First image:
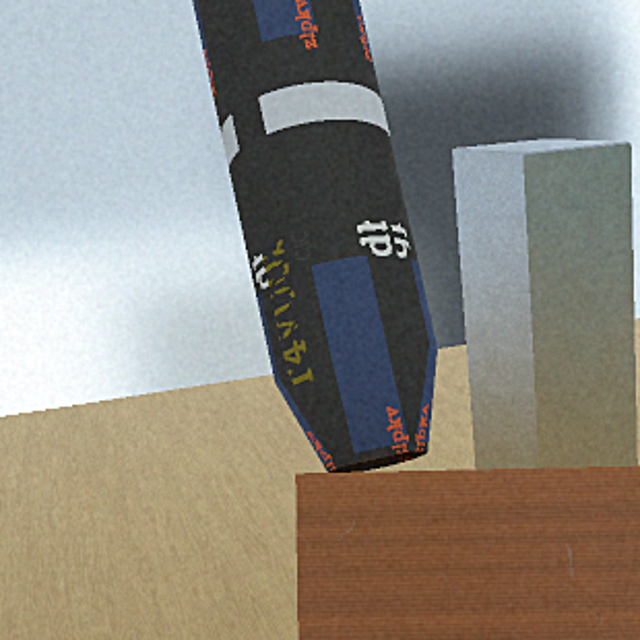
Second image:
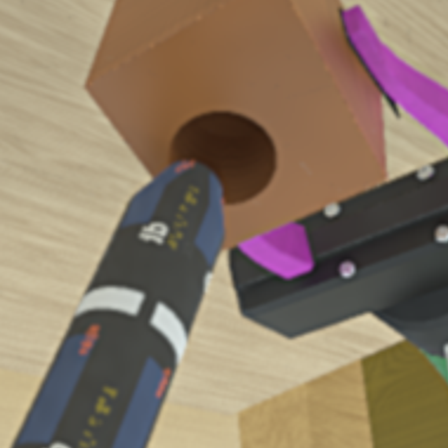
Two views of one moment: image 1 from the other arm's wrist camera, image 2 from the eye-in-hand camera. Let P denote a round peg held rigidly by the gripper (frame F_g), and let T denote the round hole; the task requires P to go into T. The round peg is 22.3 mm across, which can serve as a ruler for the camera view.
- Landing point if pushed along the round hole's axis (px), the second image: (193, 178)
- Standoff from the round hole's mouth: 2.8 mm
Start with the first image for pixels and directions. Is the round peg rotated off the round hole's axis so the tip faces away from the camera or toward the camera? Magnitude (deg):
1° toward
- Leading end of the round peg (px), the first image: (378, 463)
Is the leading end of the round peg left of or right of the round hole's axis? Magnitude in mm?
8.2 mm left
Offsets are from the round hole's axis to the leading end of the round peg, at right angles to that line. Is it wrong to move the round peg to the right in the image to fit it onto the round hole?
No
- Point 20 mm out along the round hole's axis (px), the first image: (436, 335)
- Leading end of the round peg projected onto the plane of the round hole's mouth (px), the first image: (378, 484)
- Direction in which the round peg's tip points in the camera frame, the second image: [0.29, -0.79, 0.55]
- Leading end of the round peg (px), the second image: (191, 185)
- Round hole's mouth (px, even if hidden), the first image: (439, 483)
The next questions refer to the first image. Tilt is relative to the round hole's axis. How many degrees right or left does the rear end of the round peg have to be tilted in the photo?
11° right.
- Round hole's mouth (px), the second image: (222, 160)
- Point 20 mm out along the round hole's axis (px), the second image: (214, 216)
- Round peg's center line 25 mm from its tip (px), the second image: (158, 264)
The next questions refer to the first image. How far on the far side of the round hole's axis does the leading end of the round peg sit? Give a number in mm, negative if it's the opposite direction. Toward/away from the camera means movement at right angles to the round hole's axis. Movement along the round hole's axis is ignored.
-0.5
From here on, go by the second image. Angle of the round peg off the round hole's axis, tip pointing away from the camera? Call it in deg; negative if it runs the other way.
-7
